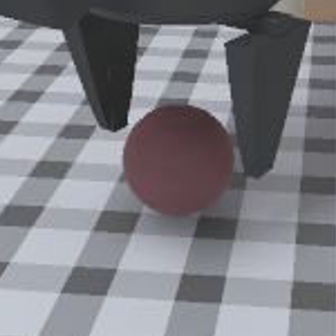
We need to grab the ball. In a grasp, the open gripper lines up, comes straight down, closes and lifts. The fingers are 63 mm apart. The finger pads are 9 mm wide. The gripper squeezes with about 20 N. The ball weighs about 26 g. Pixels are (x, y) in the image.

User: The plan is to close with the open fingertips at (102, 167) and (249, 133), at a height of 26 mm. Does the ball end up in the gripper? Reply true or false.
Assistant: true
